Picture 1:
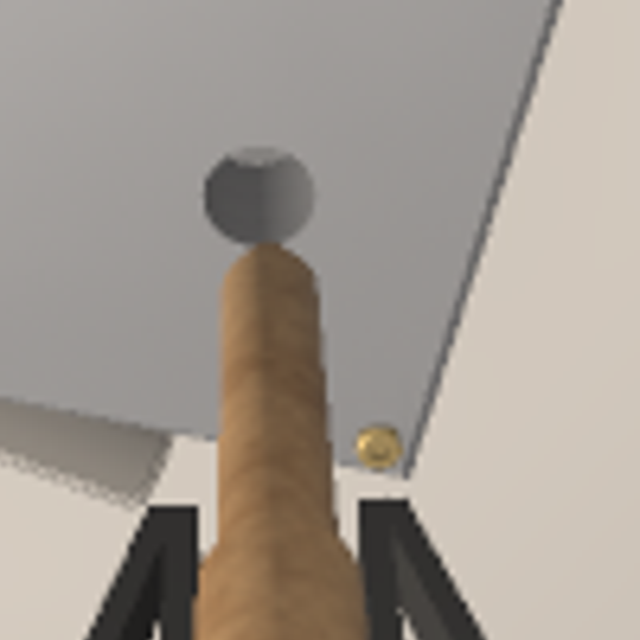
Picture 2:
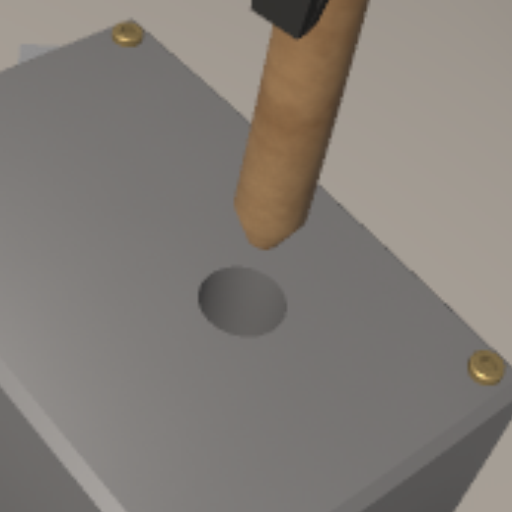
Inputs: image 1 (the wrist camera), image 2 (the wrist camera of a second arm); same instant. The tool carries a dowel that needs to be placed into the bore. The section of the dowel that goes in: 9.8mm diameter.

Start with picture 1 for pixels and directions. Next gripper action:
It's lined up and straight, so push it straight in.
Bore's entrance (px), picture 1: (259, 197)
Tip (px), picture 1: (268, 260)
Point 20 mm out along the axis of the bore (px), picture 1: (262, 297)
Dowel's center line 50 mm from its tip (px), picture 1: (281, 616)
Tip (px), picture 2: (263, 237)
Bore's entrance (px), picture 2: (242, 301)
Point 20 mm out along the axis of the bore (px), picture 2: (268, 202)
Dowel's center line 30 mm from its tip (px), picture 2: (307, 63)
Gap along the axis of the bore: 13 mm
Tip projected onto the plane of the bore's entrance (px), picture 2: (246, 298)
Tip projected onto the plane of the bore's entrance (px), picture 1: (266, 198)
